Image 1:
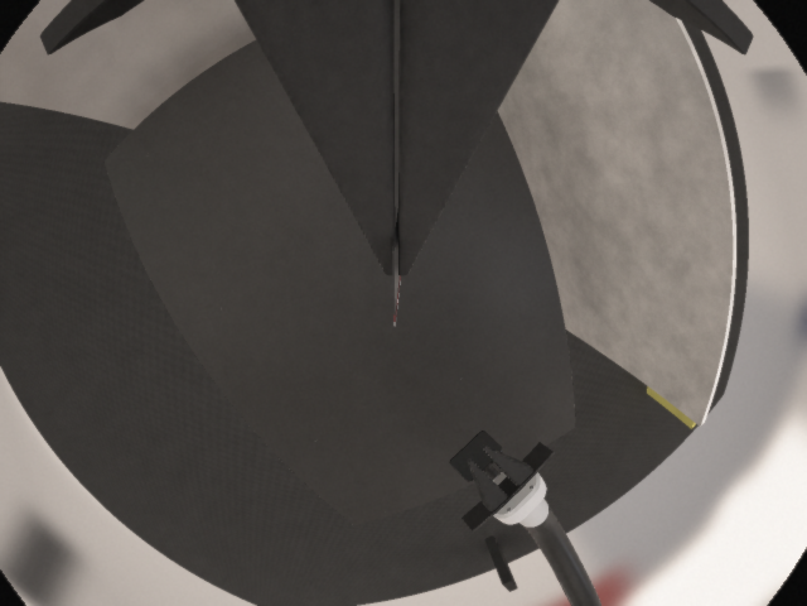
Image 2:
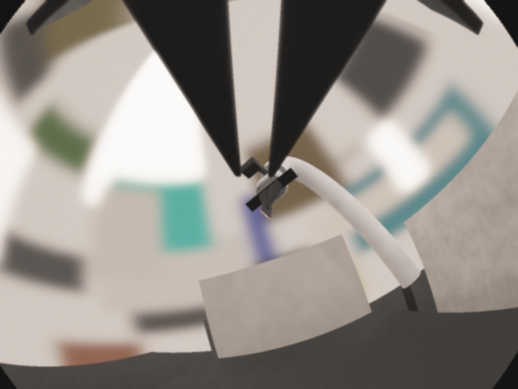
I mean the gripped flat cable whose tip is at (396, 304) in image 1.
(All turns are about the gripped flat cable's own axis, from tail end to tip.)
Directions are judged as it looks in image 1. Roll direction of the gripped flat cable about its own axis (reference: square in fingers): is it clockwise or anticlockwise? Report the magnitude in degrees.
Clockwise, 5.4°
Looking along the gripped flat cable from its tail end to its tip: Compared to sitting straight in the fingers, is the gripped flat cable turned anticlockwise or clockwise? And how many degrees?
Clockwise, 5.4°
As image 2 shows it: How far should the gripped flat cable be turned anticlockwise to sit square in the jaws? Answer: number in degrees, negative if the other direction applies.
-5.4
